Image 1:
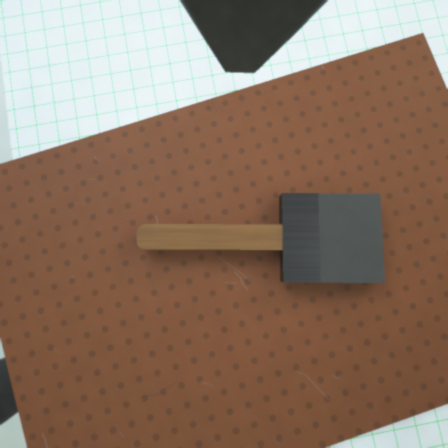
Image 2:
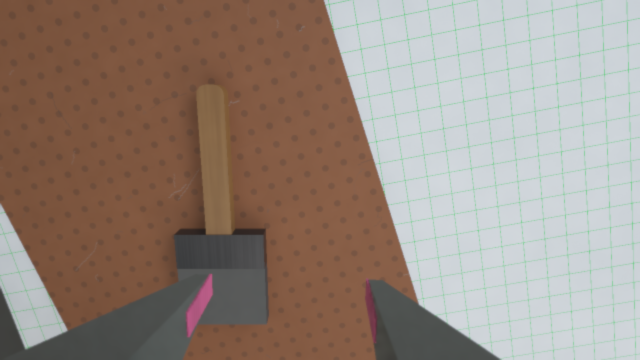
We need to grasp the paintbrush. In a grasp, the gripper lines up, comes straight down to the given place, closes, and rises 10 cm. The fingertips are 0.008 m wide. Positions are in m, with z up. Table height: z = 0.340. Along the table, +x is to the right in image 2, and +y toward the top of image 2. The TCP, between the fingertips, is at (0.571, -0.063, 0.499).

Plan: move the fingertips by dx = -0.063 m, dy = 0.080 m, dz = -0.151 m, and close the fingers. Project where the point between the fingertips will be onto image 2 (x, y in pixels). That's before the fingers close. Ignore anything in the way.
(210, 63)

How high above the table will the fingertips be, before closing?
0.008 m

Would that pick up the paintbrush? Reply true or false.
false

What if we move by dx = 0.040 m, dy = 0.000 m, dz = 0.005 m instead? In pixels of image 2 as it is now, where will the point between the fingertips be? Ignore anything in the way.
(411, 295)

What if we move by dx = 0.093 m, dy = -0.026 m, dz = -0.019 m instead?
(531, 324)
